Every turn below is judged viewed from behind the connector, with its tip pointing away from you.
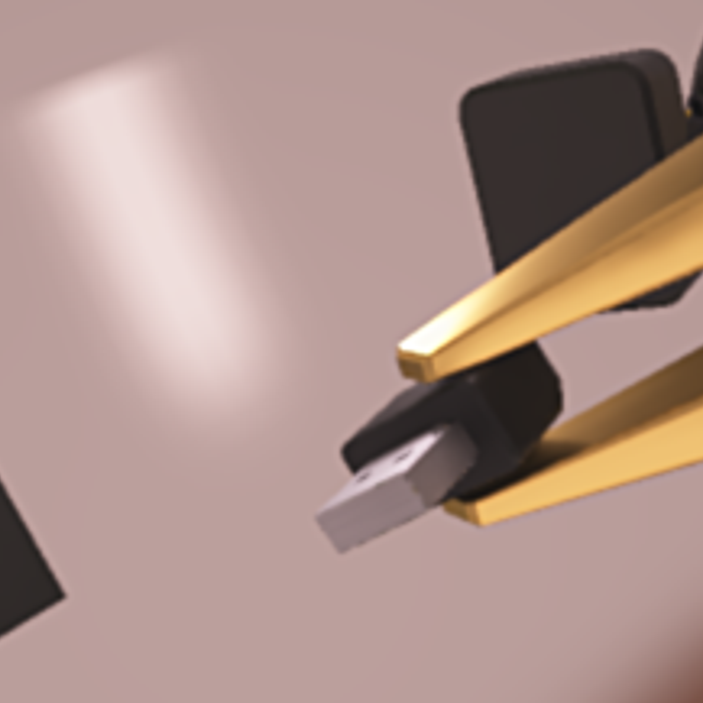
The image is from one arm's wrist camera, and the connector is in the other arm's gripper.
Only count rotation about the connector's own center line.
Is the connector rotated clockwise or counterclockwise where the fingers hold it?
clockwise

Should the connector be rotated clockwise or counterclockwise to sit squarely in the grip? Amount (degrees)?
counterclockwise, 19.5°
